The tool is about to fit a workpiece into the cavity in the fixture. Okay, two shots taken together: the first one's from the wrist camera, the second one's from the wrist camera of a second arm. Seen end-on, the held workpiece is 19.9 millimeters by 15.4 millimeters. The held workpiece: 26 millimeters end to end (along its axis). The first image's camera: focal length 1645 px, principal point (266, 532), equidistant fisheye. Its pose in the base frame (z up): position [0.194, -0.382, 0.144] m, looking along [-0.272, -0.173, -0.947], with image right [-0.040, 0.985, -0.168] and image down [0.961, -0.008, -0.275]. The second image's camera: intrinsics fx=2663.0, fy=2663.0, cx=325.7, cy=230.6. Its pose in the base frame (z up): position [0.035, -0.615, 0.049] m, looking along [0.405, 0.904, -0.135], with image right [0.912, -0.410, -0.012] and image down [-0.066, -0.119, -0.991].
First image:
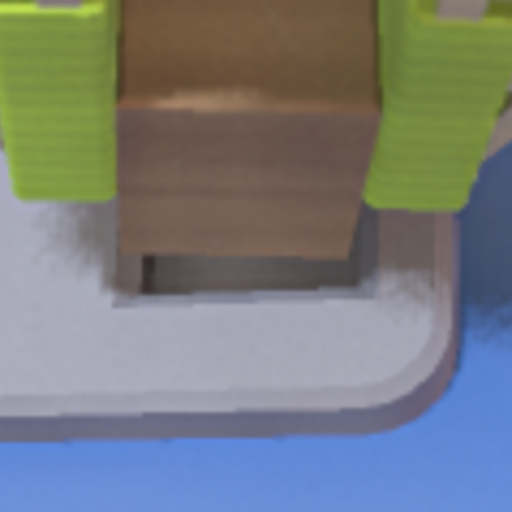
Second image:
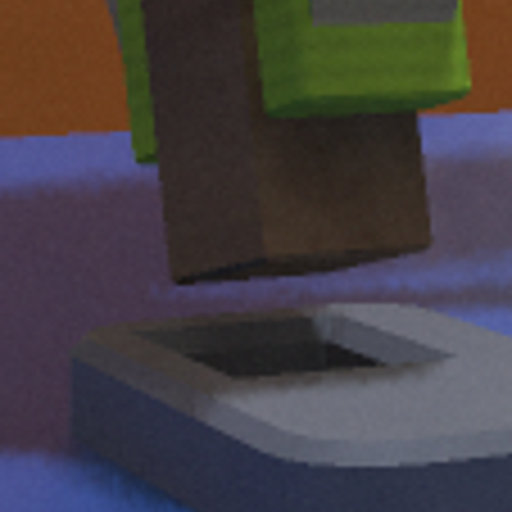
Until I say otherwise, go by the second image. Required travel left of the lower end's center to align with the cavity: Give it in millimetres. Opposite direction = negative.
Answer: 0.8
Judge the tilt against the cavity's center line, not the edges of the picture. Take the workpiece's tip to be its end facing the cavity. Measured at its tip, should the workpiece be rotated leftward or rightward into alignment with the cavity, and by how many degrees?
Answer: Leftward, 5°
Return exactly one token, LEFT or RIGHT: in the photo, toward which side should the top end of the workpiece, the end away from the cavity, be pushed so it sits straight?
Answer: RIGHT
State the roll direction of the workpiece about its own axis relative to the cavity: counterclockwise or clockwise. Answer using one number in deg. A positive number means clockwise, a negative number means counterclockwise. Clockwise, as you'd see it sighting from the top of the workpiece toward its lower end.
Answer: -2
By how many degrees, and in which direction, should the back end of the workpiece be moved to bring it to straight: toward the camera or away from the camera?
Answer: 12°, toward the camera
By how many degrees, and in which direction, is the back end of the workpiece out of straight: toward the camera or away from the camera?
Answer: 12°, away from the camera
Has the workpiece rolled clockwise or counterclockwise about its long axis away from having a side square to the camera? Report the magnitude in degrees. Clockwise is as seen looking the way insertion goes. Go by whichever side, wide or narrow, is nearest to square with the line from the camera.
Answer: Counterclockwise, 26°
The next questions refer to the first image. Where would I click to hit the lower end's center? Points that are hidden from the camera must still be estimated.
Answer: (234, 180)
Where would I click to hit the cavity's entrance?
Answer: (247, 204)
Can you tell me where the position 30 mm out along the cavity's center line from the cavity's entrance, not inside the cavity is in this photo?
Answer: (178, 29)
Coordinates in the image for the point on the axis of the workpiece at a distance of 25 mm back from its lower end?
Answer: (248, 27)
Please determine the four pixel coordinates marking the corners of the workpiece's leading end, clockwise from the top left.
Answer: (131, 110), (337, 115), (340, 255), (127, 250)
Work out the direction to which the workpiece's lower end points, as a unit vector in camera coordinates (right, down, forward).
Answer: [-0.06, 0.27, 0.96]
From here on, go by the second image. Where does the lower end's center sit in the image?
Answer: (298, 268)
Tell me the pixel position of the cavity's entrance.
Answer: (290, 344)
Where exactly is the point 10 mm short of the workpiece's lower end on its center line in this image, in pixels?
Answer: (286, 152)
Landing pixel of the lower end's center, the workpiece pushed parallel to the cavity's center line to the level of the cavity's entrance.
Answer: (299, 343)
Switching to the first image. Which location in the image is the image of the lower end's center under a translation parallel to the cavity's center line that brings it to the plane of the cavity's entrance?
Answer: (247, 213)
